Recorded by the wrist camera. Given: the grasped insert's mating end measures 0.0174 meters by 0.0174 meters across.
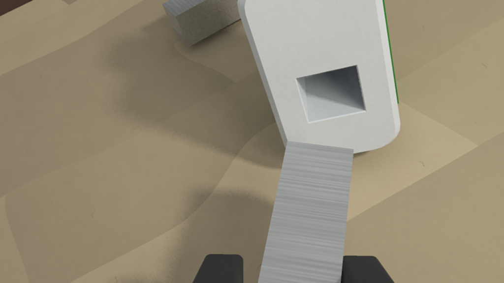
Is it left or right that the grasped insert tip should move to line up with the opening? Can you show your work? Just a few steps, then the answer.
Tip at [318, 166], opening at [331, 95]
Gap along the axis ≈ 26.4 mm
Pushed straight in, it lands at [311, 104]
Its miss has a component of 20.9 px left
Scale that way ≈ 3.32 px/mm
Offset = 20.9 / 3.32 = 6.3 mm
=> right

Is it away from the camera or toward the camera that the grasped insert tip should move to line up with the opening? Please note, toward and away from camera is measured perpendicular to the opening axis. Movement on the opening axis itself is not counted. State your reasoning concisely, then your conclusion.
Tip at [318, 166], opening at [331, 95]
Gap along the axis ≈ 26.4 mm
Pushed straight in, it lands at [311, 104]
Its miss has a component of 6.8 px away from the camera
Scale that way ≈ 2.53 px/mm
Offset = 6.8 / 2.53 = 2.7 mm
=> toward

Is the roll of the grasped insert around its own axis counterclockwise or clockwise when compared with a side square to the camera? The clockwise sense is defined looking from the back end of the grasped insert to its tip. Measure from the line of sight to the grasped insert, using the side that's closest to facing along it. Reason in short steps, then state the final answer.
Across its tip, its midline runs from [286, 162] to [350, 170]
Square to the camera, that would run from [286, 161] to [350, 171]
So it's rolled about 2° counterclockwise
=> counterclockwise

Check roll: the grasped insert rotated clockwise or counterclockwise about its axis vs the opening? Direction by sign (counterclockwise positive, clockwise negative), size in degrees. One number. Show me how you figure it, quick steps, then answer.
Across its tip, its midline runs from [286, 162] to [350, 170]
Matched to the opening, that would run from [287, 168] to [350, 165]
So it's rolled about 15° clockwise
=> -15

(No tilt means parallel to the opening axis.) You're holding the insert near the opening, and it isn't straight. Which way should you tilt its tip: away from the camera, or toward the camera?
away

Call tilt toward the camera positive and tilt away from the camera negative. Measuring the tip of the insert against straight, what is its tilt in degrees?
+2°

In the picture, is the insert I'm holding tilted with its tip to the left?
No
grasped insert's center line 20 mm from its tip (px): [309, 226]
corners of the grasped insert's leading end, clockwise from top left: [287, 140], [353, 149], [347, 190], [285, 182]
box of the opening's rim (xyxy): [296, 65, 365, 122]
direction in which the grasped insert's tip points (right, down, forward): [0.19, -0.72, 0.67]
